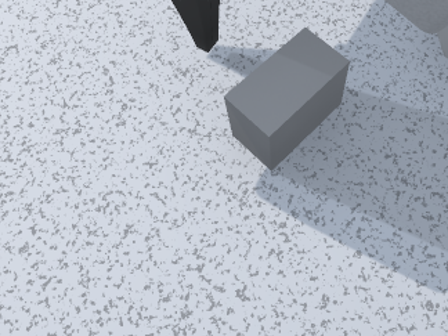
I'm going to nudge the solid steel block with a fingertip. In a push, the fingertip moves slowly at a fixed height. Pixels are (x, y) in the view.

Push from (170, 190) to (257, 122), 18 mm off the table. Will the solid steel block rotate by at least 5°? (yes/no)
no
